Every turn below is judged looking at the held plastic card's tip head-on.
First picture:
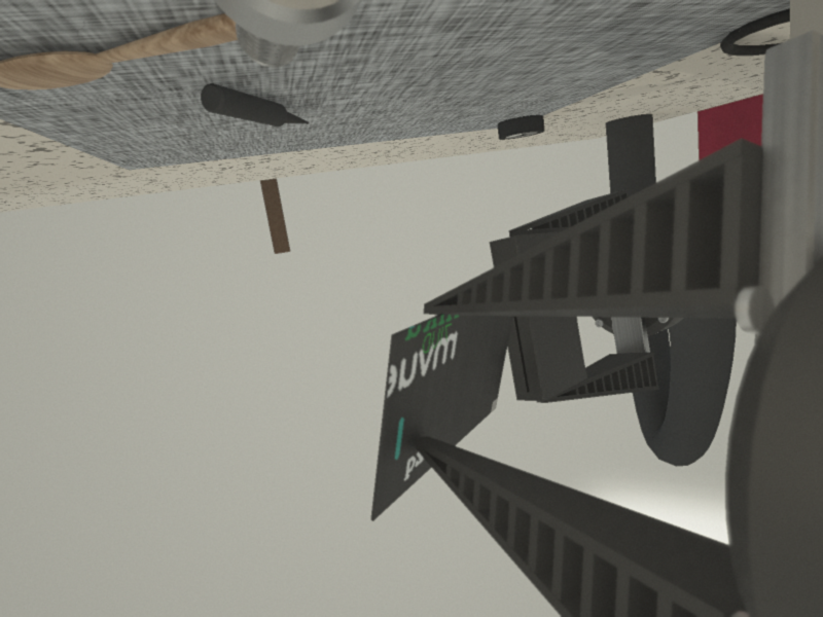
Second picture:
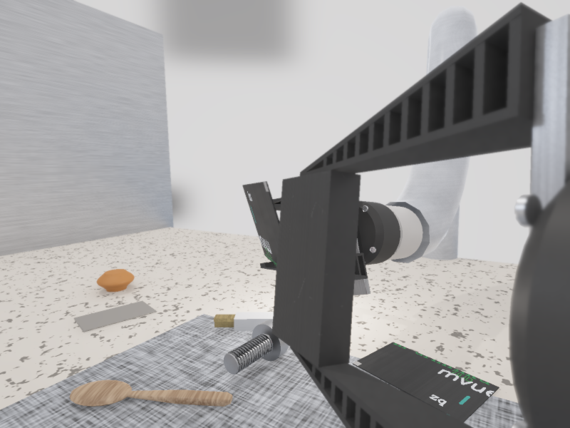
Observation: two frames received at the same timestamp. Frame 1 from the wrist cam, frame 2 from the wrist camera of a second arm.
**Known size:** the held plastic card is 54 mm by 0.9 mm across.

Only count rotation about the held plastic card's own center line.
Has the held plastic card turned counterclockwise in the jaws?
Yes
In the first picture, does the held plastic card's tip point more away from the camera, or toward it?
Away
